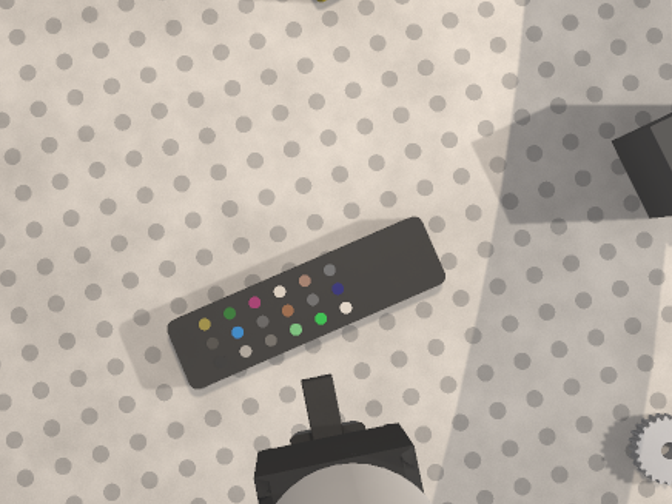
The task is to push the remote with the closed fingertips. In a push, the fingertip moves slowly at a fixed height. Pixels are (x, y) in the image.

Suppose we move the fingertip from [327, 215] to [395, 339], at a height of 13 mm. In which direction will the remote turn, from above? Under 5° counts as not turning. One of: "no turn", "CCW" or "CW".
CW

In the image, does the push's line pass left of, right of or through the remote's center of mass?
Right of it

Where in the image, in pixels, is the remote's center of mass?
[306, 301]
